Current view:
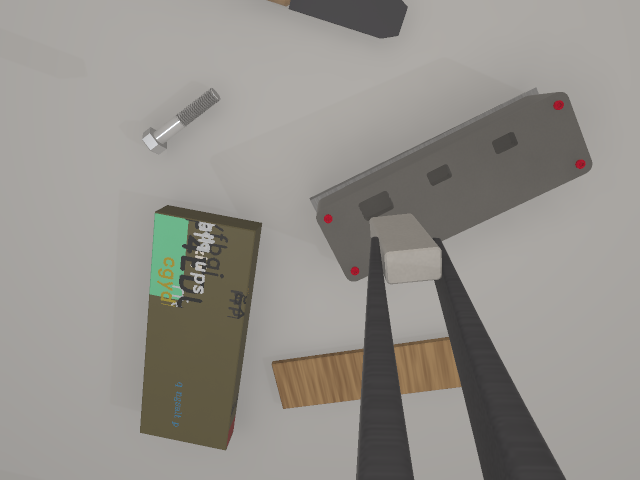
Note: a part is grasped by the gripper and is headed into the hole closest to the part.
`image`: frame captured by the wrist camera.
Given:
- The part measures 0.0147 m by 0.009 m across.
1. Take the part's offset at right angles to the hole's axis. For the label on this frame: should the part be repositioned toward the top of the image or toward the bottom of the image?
Bottom

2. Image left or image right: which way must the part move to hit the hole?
Image right

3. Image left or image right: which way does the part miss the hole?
Image left

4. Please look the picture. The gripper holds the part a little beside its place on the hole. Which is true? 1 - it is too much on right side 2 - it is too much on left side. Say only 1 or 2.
2

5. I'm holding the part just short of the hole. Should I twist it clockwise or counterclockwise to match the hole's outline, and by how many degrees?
Counterclockwise, 21 degrees.

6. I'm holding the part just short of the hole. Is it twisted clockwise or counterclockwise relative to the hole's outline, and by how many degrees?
Clockwise, 21 degrees.

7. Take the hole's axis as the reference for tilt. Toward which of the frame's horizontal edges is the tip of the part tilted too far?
Toward the top edge

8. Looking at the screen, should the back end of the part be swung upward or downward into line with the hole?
upward

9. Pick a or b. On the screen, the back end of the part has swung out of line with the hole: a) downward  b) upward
a

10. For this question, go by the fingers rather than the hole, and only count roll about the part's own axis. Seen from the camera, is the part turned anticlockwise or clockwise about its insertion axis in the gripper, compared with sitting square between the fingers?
Anticlockwise
